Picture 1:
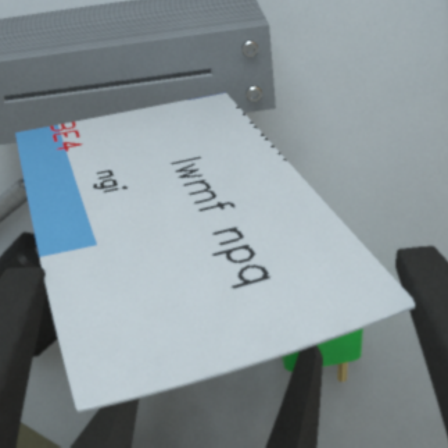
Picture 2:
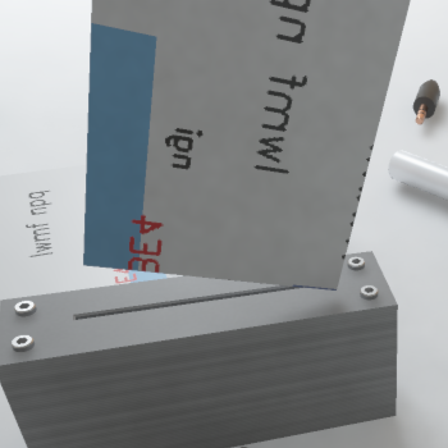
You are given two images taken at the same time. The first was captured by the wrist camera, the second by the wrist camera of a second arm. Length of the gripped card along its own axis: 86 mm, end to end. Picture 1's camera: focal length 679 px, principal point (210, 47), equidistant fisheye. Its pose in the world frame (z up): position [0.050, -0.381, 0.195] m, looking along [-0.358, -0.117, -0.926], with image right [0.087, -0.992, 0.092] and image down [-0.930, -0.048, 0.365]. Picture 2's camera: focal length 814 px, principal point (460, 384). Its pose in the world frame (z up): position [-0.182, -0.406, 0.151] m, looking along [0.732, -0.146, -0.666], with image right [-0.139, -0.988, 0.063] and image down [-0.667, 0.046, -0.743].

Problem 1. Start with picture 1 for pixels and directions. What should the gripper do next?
Swing the gripped card's tail end 14 degrees left and 3 degrees to the far side, pivoting on its tip. Twist it 3 degrees counterclockwise, as seen from its tail end. Move the gripped card 4.9 mm left and 3.3 mm to the near side. Then slide it straight in.
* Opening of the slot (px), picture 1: (105, 86)
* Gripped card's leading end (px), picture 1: (123, 113)
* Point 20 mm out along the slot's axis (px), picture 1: (101, 122)
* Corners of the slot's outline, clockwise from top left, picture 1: (7, 96), (206, 70), (207, 74), (8, 101)
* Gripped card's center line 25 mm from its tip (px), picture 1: (149, 162)
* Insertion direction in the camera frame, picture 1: [-0.09, -0.37, 0.93]
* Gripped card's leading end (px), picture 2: (217, 278)
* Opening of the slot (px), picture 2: (201, 299)
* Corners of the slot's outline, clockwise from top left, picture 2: (80, 314), (313, 282), (314, 284), (80, 318)
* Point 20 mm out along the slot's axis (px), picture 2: (188, 223)
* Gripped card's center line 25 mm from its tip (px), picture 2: (232, 176)
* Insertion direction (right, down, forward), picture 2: [-0.06, 0.74, 0.67]
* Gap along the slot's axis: 8.1 mm
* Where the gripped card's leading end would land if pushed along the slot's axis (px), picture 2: (222, 307)
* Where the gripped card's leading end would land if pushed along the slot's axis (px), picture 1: (123, 99)

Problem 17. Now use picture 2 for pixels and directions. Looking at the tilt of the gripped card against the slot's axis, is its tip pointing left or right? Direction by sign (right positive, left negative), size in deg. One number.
-14

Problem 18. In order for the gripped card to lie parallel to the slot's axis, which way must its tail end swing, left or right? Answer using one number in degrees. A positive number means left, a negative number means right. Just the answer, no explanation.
14
